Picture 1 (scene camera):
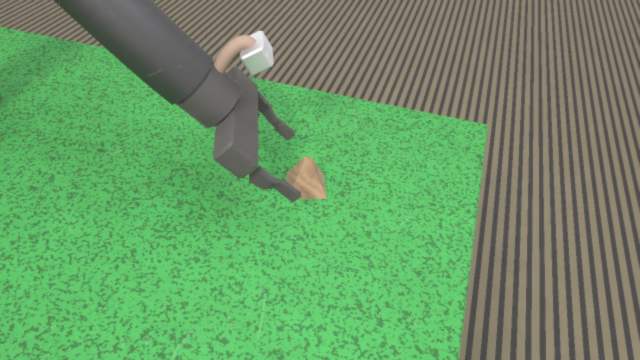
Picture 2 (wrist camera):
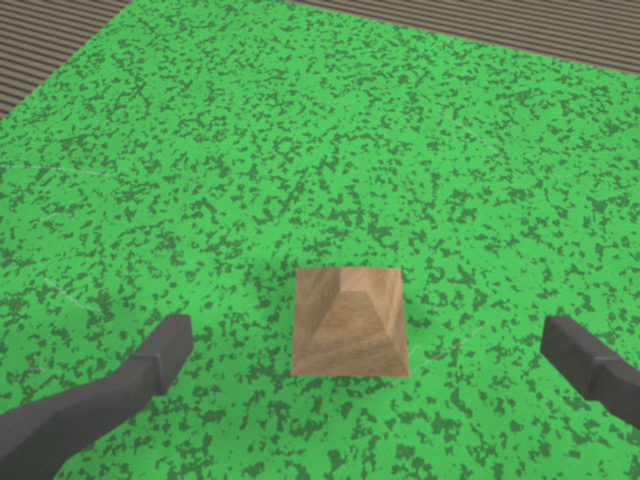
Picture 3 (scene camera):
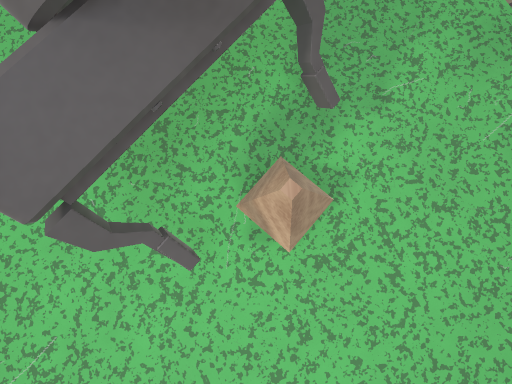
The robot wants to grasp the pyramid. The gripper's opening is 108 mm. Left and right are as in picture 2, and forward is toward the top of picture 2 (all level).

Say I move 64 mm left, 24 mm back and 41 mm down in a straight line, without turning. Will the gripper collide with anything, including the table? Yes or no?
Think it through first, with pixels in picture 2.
Path of the gripper's tip: [364, 333] to [190, 427]
Height above the table: 34 mm to -7 mm
After 59 mm, a finger hits the table at [398, 422].
Answer: Yes
